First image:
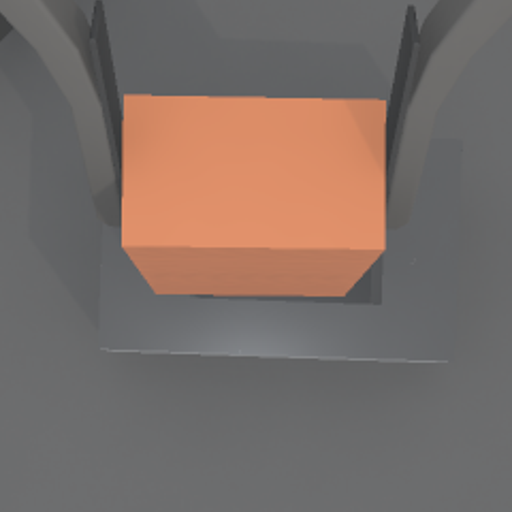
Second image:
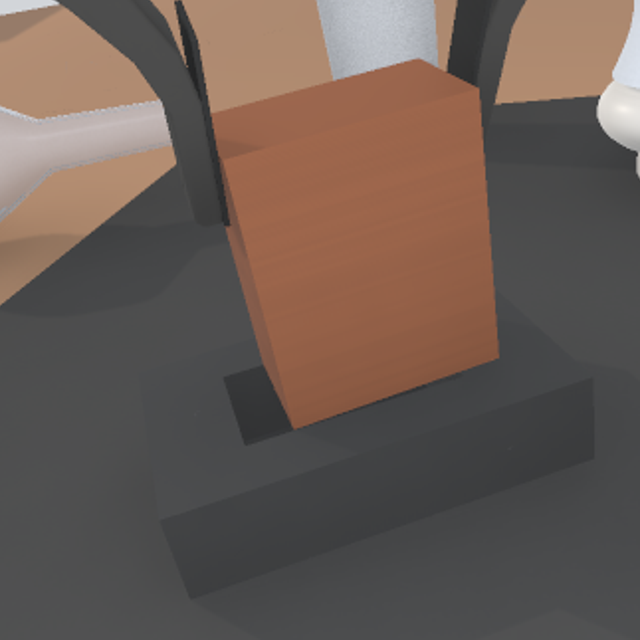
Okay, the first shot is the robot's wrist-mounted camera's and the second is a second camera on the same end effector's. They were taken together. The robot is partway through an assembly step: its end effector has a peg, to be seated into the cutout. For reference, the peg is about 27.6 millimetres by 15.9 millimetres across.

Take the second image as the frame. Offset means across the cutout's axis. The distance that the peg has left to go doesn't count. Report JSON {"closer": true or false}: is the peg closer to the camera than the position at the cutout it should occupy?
{"closer": false}
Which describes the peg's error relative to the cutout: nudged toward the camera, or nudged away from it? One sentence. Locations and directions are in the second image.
It's nudged away from the camera.
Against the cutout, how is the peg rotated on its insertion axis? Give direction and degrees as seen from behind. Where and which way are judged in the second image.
Anticlockwise 2°
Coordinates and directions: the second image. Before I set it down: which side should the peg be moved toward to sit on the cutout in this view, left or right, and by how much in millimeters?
Left, 5 millimeters
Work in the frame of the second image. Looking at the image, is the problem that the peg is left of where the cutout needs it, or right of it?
It's right of it.
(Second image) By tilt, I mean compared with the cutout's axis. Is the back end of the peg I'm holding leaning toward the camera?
Yes.
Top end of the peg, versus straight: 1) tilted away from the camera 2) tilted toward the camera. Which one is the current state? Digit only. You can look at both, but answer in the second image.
2
